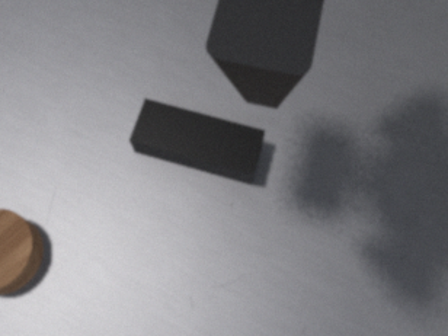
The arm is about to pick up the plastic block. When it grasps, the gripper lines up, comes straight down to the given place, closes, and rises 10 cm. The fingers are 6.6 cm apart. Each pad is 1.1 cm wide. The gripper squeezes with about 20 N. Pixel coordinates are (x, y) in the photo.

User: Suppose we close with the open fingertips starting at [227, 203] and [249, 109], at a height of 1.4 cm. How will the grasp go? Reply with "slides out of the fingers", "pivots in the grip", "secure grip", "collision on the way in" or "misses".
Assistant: secure grip
